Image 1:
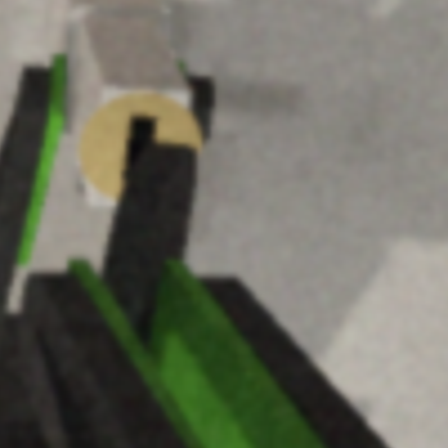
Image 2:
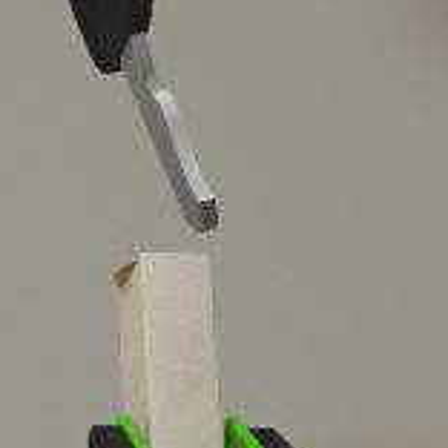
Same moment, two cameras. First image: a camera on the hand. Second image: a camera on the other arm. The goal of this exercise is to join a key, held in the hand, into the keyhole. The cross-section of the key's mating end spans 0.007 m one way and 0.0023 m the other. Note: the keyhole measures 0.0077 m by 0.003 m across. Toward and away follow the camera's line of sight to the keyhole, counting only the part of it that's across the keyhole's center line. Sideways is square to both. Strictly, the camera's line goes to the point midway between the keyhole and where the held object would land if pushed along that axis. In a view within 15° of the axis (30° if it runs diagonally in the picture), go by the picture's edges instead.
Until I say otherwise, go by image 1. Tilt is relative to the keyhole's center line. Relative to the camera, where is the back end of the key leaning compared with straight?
Toward the camera

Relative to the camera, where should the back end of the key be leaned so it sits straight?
Away from the camera

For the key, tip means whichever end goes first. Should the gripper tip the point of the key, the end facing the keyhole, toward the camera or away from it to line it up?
Toward the camera

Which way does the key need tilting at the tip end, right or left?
Left

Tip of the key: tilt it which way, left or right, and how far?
15° to the left

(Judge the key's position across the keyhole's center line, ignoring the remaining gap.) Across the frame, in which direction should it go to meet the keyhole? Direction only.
left

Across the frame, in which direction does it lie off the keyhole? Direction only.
right
